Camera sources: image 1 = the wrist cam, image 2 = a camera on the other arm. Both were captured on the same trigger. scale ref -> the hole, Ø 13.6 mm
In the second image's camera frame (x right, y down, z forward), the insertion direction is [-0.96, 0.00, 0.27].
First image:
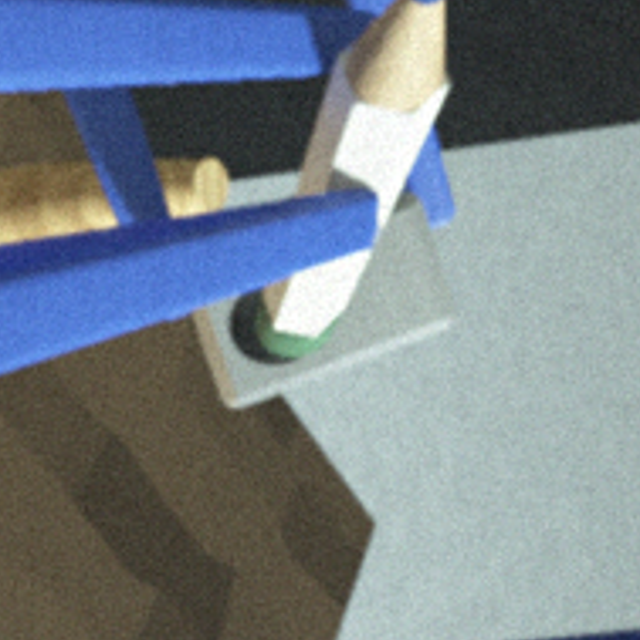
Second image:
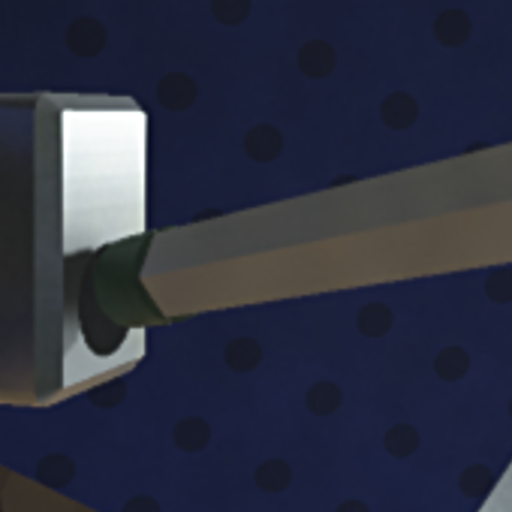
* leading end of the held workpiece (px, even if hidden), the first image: [295, 322]
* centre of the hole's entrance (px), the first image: [279, 319]
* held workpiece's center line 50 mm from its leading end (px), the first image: [346, 192]
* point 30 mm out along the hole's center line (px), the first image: [288, 372]
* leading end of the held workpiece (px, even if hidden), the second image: [129, 282]
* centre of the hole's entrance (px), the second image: [108, 299]
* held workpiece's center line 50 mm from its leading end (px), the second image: [441, 218]
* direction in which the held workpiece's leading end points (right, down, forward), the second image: [-0.70, 0.21, 0.68]
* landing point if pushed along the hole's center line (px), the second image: [111, 282]
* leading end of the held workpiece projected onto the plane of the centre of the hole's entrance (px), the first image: [294, 319]
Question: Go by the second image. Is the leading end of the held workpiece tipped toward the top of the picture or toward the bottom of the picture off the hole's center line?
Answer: down
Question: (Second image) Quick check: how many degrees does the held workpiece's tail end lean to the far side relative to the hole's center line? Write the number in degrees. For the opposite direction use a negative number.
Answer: -30
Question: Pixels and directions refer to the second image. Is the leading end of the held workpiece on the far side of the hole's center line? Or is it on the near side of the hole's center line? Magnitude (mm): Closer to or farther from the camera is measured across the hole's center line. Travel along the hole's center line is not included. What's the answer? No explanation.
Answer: far side, 0.4 mm
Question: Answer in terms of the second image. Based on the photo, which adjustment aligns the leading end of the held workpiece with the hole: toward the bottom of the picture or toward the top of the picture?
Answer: down
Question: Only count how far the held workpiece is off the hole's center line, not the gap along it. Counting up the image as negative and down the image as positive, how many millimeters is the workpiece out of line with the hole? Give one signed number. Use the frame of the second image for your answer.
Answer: -2.0 mm
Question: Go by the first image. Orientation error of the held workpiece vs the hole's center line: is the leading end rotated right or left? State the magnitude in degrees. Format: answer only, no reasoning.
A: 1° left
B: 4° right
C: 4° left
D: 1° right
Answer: C
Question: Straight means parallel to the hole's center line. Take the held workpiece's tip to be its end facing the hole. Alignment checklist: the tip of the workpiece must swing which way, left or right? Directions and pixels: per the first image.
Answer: right
